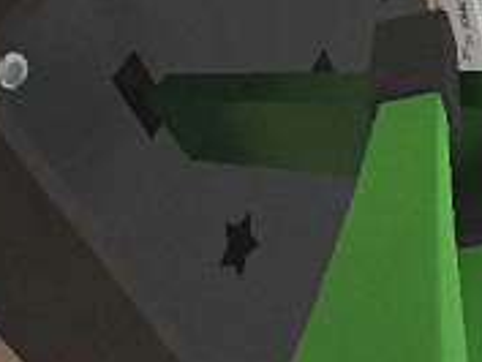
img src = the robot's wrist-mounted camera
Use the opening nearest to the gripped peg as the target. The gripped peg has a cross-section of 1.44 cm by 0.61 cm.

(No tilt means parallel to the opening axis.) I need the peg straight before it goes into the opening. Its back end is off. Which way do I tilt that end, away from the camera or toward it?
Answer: Away from the camera.

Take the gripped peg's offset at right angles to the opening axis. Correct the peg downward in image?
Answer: No

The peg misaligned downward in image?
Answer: Yes

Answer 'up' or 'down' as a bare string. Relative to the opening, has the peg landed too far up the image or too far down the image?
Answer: down

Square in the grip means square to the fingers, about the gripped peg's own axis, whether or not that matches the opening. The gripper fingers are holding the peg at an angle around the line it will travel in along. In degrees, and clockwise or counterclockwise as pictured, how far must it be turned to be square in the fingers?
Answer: 7 degrees, clockwise

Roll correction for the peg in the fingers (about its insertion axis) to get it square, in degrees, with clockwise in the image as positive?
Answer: 7°
